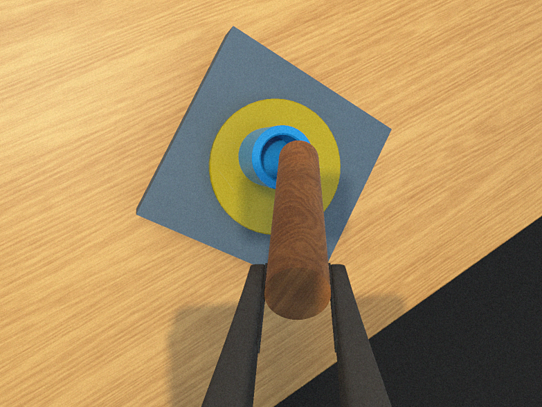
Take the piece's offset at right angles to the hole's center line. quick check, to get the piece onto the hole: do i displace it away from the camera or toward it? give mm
toward the camera, 6 mm

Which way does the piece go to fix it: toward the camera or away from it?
Toward the camera, 6 mm.

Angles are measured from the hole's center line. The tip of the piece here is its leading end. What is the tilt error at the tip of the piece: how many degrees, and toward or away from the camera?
18° away from the camera

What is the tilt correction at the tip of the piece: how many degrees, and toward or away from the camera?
18° toward the camera

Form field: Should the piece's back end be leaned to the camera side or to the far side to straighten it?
The back end should be leaned 18° to the far side.

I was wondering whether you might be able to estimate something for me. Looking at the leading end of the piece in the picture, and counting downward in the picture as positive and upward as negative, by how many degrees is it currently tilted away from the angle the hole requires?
-22°

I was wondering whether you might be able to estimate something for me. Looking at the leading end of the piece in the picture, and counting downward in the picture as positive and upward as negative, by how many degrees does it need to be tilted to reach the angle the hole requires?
+22°

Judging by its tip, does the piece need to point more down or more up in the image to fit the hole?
down
